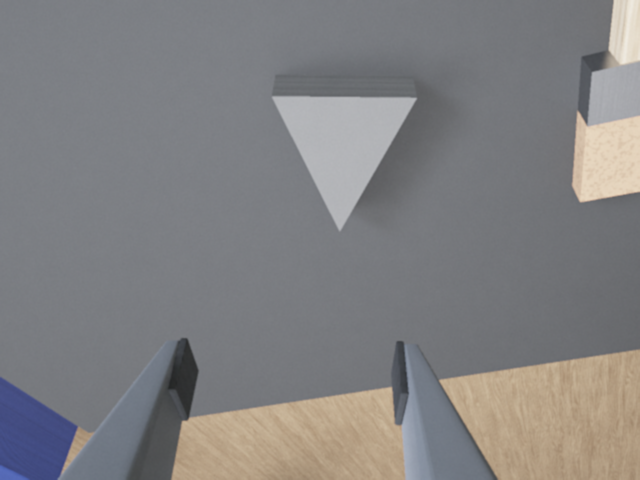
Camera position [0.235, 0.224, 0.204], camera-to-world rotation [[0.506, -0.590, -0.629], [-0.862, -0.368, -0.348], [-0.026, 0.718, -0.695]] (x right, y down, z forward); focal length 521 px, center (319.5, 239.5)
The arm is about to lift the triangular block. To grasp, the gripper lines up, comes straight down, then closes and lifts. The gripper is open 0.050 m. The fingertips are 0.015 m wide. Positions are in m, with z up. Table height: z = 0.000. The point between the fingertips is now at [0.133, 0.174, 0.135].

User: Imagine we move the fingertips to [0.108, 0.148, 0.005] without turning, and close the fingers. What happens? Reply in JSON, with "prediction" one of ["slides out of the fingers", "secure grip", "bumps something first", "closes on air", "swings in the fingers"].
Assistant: {"prediction": "secure grip"}

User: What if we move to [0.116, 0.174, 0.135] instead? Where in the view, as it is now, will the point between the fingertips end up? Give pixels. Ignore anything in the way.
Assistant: [264, 383]

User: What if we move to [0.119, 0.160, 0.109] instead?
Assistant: [317, 317]
